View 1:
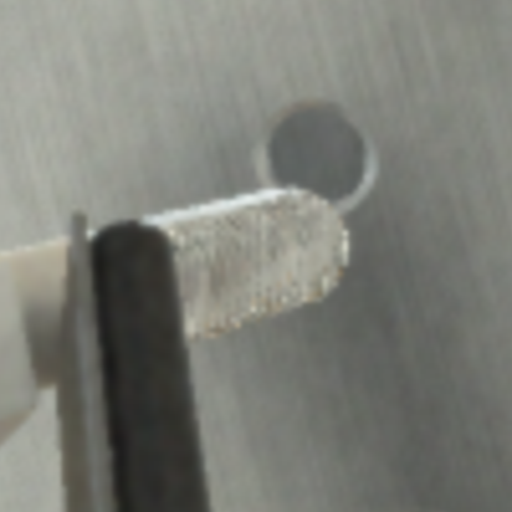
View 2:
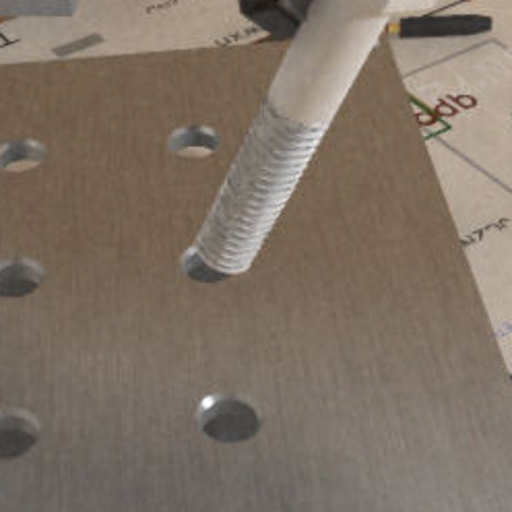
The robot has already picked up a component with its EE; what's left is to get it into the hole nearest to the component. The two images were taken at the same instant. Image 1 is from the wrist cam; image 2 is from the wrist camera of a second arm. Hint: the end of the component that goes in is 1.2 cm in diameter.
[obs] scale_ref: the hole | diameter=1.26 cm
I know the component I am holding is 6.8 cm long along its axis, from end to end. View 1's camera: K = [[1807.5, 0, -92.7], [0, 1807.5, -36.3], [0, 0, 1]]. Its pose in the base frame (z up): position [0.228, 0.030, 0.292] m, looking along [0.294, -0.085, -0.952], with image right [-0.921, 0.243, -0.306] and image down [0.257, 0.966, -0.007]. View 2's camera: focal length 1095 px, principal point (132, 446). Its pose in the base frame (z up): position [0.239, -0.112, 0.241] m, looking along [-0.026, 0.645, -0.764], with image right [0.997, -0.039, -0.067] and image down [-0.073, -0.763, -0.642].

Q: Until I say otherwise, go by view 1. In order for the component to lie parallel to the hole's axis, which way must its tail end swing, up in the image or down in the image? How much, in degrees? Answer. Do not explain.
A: 1.1° up

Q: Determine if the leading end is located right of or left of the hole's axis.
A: Right

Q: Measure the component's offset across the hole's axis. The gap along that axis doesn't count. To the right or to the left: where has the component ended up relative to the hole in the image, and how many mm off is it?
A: To the right, 2.0 mm

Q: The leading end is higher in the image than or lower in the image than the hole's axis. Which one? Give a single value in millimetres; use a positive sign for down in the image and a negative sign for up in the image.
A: 4.5

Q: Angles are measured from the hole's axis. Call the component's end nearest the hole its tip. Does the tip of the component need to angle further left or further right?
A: Further left

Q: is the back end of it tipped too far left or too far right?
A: left

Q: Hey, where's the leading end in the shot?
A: (297, 243)

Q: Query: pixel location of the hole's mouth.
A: (314, 159)

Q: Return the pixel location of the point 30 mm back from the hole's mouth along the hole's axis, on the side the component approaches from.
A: (289, 185)

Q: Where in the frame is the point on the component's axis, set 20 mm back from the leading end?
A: (197, 271)

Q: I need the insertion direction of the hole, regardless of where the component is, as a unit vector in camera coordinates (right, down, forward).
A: [0.31, 0.01, 0.95]

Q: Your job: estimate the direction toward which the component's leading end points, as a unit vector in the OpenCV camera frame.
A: [0.64, -0.01, 0.77]

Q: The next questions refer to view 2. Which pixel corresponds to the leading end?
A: (222, 252)

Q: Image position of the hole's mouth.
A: (229, 417)

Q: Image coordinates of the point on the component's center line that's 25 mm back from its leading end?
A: (275, 151)

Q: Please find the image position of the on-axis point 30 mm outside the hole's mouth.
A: (229, 316)

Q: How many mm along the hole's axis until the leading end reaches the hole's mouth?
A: 42.3 mm

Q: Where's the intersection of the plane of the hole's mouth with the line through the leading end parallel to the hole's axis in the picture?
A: (223, 400)

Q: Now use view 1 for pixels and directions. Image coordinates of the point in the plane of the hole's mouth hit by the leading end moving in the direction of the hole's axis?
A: (331, 196)
